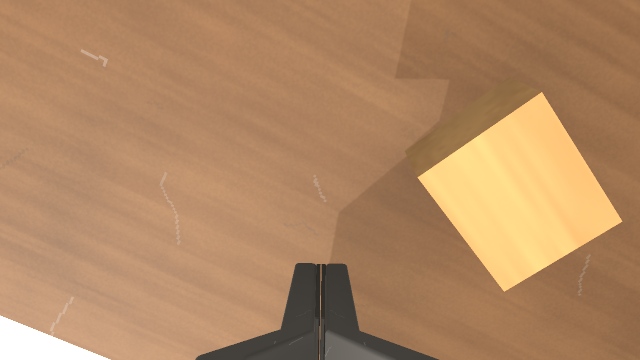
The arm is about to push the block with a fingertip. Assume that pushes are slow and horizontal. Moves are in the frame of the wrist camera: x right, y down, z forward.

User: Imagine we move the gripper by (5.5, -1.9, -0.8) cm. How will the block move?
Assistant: It slides, and turns counterclockwise by about 50° (seen from above).
